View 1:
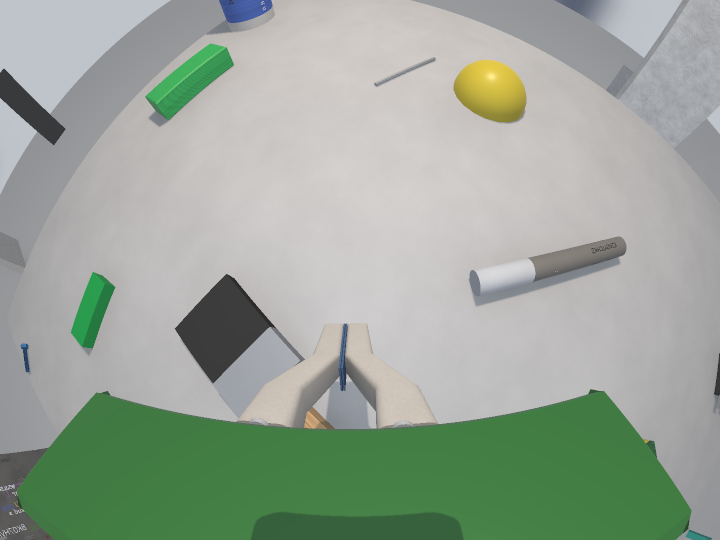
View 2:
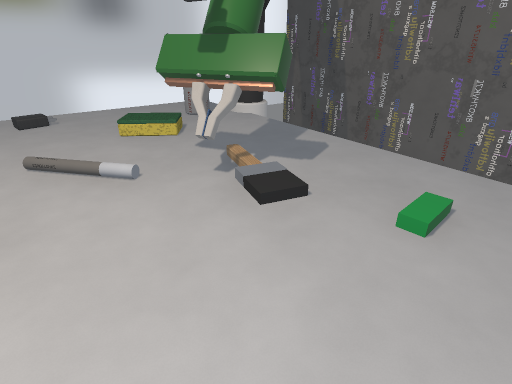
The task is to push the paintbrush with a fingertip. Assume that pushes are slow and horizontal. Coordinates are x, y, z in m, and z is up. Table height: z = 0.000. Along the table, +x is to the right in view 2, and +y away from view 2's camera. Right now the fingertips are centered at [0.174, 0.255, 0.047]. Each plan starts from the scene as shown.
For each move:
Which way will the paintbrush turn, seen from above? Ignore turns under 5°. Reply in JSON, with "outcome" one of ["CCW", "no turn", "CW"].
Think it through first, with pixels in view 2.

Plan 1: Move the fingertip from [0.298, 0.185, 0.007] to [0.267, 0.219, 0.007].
Center of mass: [258, 171]
Path: [331, 201] to [293, 185]
Looking along the push, its line passes 0.001 m left of the center of mass.
That leaves almost no lever to turn it.
Answer: {"outcome": "no turn"}

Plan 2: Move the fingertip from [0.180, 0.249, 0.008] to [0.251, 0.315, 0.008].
Center of mass: [258, 171]
Path: [211, 173] to [272, 154]
Looking along the push, its line passes 0.028 m left of the center of mass.
Pushing on the left turns it clockwise.
Answer: {"outcome": "CW"}

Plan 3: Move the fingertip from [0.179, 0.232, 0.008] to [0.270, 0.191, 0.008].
Center of mass: [258, 171]
Path: [209, 179] to [299, 197]
Looking along the push, its line passes 0.046 m right of the center of mass.
Pushing on the right turns it counterclockwise.
Answer: {"outcome": "CCW"}
